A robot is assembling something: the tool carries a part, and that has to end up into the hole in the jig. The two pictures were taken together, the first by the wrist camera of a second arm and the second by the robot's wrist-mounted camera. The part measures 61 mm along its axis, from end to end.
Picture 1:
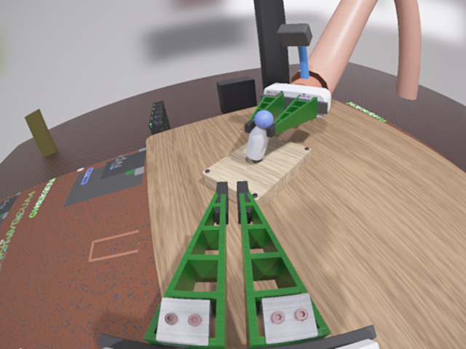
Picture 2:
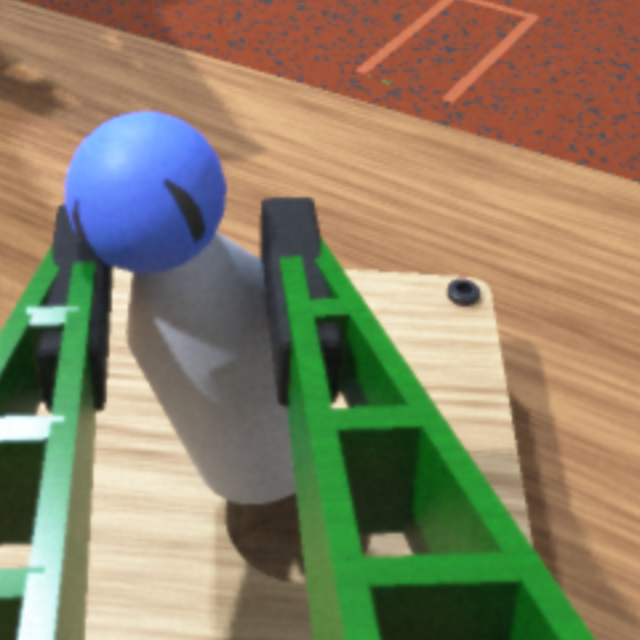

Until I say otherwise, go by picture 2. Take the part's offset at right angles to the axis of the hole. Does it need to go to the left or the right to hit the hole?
right

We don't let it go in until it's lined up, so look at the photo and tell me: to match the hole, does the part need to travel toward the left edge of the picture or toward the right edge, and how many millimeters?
Toward the right edge, 6 mm

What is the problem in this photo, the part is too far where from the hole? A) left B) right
A

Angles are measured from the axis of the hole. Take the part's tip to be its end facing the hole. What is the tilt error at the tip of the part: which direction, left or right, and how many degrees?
Right, 18.7°

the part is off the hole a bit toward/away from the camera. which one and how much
away, 5 mm

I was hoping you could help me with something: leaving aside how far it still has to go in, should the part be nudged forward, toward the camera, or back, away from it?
forward

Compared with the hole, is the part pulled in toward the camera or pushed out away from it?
Pushed out
